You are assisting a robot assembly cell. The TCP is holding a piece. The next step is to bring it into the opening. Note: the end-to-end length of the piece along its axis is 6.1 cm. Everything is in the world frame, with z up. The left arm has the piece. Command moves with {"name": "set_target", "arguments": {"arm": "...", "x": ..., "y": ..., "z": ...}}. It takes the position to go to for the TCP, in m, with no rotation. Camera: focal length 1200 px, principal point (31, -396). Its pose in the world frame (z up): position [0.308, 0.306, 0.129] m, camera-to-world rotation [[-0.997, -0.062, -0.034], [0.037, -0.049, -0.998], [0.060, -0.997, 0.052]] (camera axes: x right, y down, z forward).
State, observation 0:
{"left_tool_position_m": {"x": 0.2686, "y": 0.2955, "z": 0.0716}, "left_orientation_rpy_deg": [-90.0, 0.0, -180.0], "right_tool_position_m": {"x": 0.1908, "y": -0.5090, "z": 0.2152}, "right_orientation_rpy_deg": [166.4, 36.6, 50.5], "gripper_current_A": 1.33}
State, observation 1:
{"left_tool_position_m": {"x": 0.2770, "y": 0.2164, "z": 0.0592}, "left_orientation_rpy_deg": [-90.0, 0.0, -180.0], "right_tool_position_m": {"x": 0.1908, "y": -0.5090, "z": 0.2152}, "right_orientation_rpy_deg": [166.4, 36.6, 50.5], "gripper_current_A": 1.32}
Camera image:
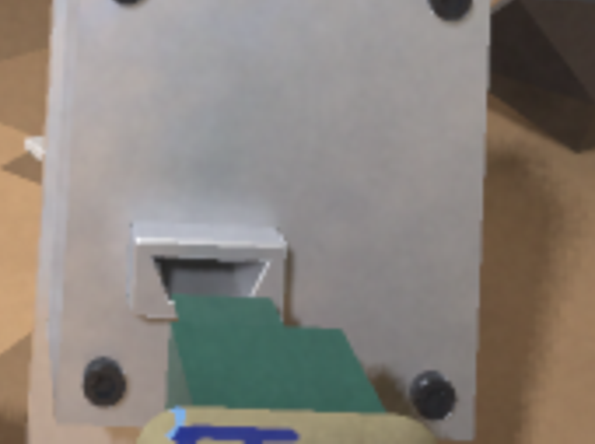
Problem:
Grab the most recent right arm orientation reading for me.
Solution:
[166.4, 36.6, 50.5]
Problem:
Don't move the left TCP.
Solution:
{"name": "set_target", "arguments": {"arm": "left", "x": 0.2770, "y": 0.2164, "z": 0.0592}}
